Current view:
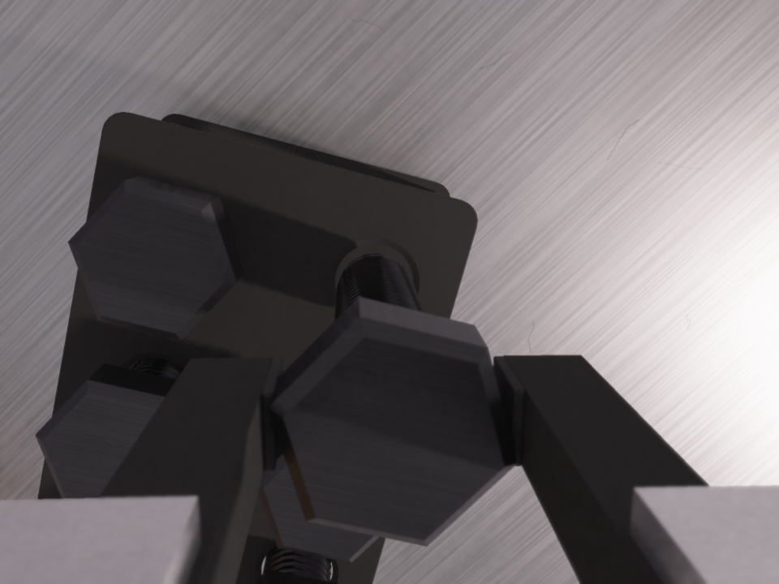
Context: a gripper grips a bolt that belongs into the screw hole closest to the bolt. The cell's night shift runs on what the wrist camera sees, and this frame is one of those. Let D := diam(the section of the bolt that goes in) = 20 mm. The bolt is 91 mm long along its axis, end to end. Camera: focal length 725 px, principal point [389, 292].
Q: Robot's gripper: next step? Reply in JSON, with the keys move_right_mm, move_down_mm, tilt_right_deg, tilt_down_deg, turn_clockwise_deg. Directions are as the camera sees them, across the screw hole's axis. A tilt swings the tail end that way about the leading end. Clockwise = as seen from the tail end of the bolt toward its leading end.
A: {"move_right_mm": 0.0, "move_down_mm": -0.5, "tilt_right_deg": 0, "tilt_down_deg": 0, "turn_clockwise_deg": 0}
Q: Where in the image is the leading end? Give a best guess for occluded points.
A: [375, 290]
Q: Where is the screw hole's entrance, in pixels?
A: [374, 283]
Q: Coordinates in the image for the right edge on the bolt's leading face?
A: [409, 289]
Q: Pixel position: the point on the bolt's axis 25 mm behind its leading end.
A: [378, 315]
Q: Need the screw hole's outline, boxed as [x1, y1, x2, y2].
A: [335, 244, 413, 320]
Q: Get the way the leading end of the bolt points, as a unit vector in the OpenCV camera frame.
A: [-0.05, -0.23, 0.97]
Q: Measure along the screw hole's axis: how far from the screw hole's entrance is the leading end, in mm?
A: Hard to tell from nearly end-on: roughly 2 to 22 mm. A look from the side would help.
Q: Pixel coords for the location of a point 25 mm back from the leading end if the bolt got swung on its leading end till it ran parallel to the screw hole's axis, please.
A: [378, 315]
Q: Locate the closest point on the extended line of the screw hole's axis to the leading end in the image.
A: [375, 288]
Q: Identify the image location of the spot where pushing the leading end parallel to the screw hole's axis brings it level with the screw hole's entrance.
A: [374, 284]
